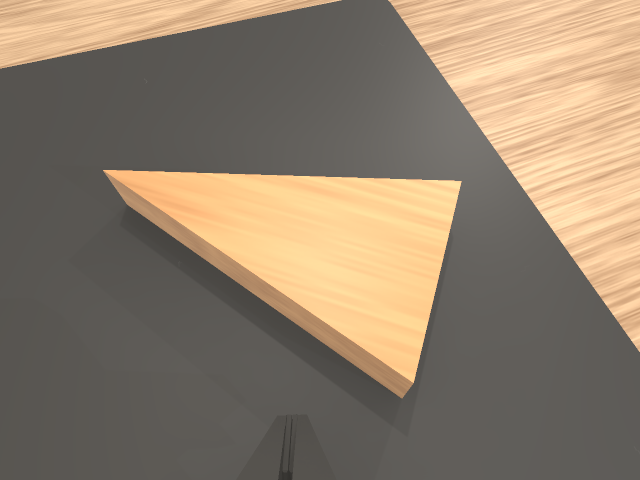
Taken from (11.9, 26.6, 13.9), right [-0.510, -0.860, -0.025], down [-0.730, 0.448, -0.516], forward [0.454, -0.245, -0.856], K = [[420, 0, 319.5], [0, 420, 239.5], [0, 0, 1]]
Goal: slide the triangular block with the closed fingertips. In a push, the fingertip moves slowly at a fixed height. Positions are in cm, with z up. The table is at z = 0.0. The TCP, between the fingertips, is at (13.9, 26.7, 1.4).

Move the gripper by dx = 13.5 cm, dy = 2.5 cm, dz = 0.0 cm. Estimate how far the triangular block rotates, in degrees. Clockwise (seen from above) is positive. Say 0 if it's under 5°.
0
